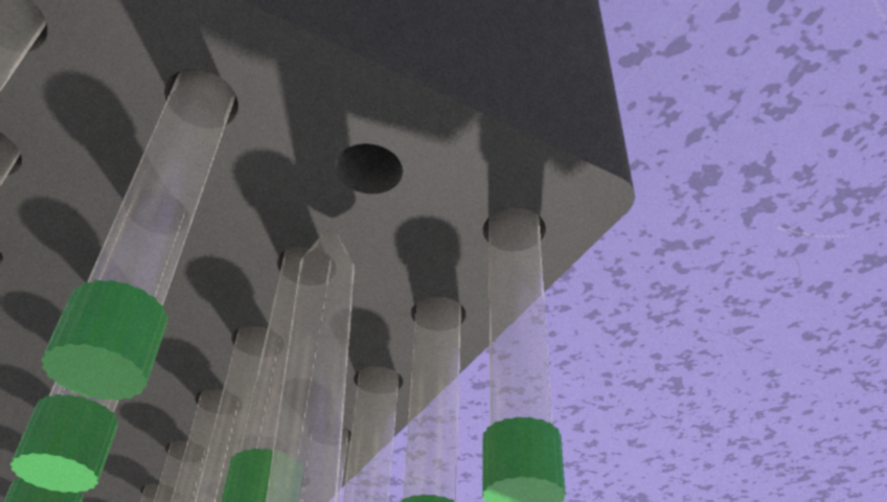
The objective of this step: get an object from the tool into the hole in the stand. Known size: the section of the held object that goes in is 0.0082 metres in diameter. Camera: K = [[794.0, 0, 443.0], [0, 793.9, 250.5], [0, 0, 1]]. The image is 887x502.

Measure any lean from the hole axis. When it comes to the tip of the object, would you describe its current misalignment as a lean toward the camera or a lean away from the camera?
Away
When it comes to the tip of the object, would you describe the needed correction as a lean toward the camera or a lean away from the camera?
Toward
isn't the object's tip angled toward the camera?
no
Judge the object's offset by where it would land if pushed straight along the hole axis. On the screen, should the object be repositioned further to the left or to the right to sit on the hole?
It should be repositioned further to the right.
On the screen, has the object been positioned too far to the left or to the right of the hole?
It has been positioned too far to the left.
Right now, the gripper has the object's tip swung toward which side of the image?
Left
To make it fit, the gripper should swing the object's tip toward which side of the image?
Right
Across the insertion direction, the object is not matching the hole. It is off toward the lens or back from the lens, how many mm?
Back from the lens, 12.1 mm.
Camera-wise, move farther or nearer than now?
Nearer
